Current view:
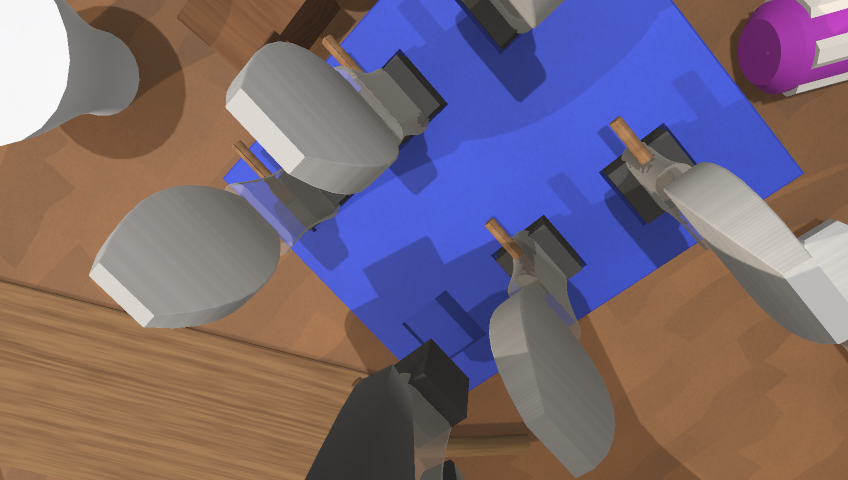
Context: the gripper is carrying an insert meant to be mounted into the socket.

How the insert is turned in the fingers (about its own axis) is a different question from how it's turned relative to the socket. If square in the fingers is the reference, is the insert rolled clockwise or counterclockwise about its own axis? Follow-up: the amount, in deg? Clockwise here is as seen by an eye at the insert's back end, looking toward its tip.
counterclockwise, 14 degrees

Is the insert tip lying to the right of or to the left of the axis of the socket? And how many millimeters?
left, 0.6 mm

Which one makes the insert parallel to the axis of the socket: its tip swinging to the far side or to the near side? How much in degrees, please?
near side, 1 degree

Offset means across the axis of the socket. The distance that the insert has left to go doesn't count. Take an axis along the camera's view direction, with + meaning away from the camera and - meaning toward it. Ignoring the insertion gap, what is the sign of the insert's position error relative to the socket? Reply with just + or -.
+
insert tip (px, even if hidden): (430, 366)
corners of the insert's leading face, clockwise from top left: (399, 362), (432, 339), (461, 370), (428, 392)
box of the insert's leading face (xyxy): [399, 339, 461, 392]
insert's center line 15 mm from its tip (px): (421, 407)
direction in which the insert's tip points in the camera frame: [0.13, -0.32, 0.94]
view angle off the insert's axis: 34 degrees
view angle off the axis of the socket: 31 degrees
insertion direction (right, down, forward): [0.18, -0.33, 0.93]
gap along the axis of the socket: 8.2 mm
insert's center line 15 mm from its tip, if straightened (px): (417, 407)
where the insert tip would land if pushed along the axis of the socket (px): (435, 347)
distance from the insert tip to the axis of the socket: 5.9 mm
